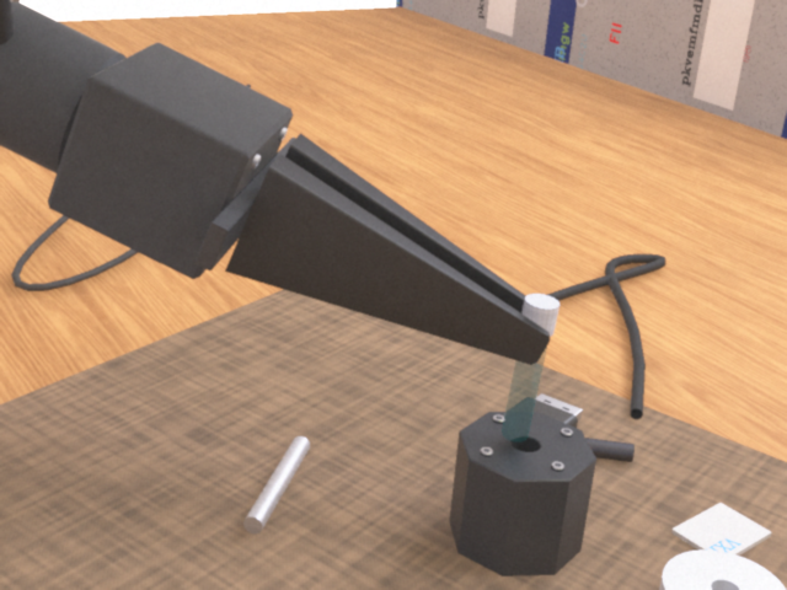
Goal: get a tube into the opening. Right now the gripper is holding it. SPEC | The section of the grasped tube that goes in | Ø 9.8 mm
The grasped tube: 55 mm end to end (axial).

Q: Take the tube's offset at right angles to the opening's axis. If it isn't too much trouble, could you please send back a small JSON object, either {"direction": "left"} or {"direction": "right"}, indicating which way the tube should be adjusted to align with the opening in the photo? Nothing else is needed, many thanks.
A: {"direction": "right"}
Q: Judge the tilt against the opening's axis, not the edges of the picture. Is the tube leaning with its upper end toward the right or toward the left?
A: Its upper end is leaning toward the right.
